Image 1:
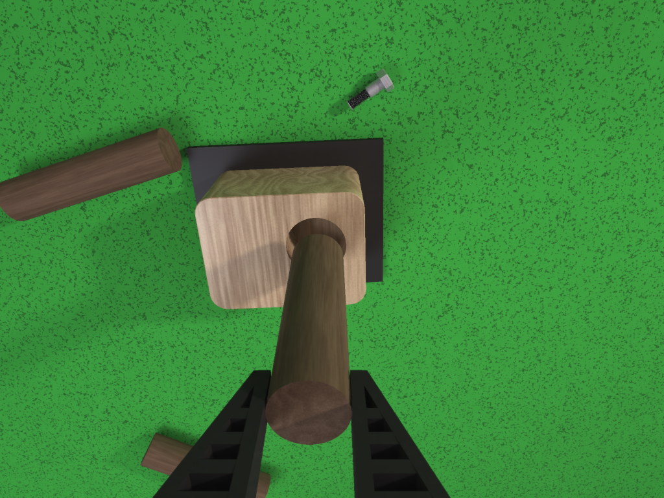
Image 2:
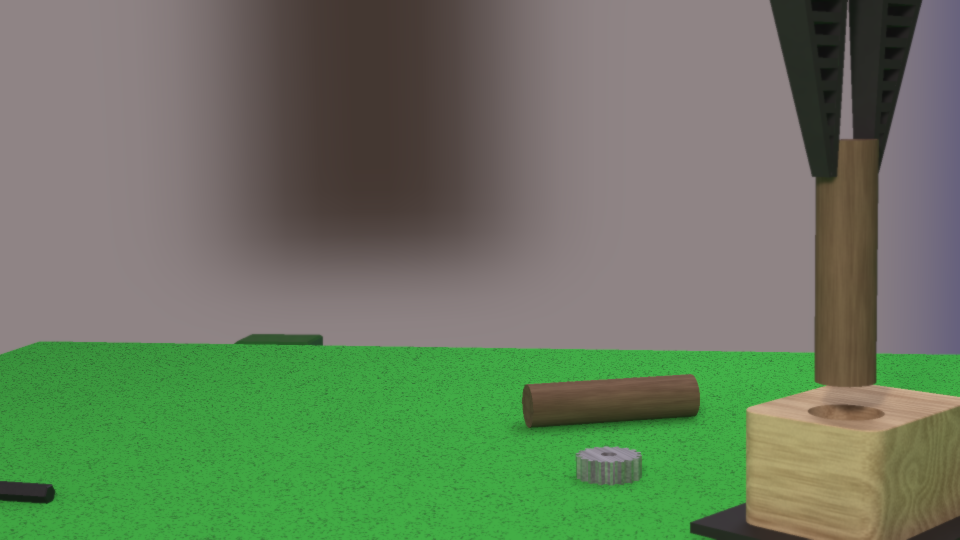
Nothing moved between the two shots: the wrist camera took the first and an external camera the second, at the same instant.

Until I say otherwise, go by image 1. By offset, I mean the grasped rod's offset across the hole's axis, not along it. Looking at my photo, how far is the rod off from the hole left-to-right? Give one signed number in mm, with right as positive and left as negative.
+1.1 mm
